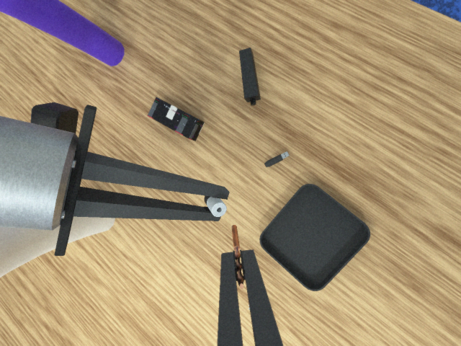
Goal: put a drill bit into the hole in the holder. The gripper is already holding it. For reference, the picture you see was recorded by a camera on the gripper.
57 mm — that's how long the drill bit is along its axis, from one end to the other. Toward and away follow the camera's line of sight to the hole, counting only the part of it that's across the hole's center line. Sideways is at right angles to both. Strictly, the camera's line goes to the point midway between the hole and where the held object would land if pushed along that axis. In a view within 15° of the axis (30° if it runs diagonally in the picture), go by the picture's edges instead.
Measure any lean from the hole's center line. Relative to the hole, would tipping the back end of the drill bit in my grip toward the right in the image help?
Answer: Yes
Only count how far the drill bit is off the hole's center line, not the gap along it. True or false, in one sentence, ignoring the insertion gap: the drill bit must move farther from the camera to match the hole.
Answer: False, it must not move farther from the camera.
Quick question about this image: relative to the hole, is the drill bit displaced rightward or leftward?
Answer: It's displaced rightward.
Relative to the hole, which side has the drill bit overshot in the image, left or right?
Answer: Right
